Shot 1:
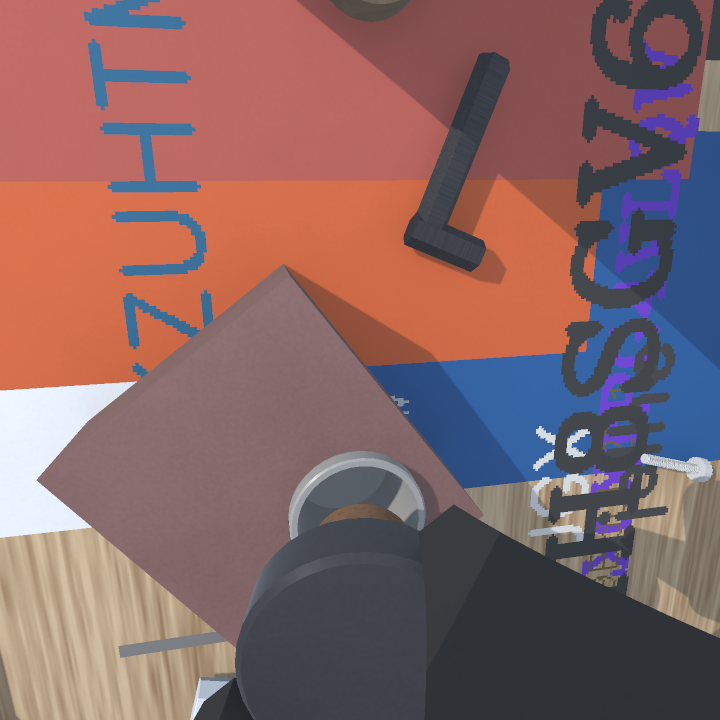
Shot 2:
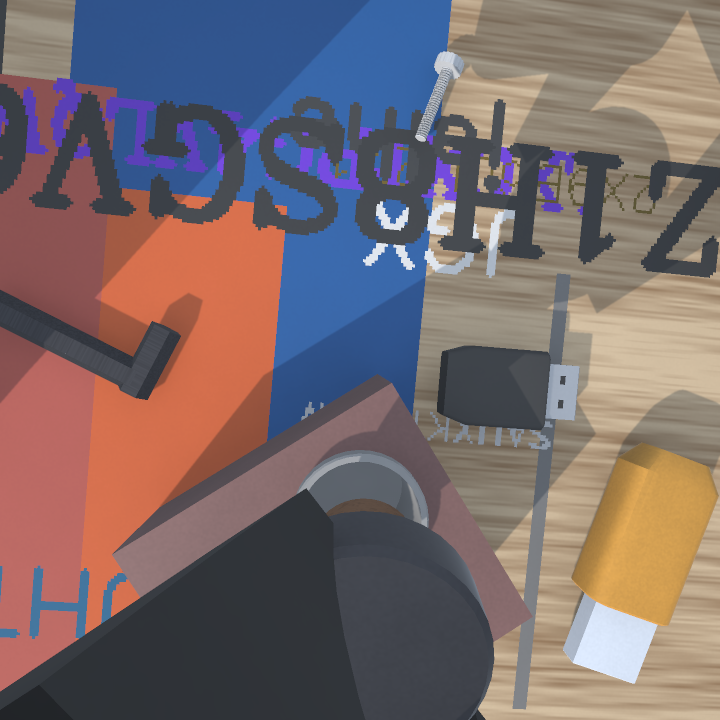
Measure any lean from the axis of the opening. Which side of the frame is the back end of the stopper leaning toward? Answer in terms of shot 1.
Left

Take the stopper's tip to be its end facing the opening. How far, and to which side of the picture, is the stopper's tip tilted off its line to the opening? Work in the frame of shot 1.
9° to the right

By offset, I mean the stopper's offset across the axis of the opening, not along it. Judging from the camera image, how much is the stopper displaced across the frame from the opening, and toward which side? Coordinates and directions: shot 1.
1.0 mm toward the left

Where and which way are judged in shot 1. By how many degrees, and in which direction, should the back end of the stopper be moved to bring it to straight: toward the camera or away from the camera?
5°, away from the camera

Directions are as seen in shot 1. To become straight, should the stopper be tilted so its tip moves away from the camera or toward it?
It should be tilted so its tip moves toward the camera.
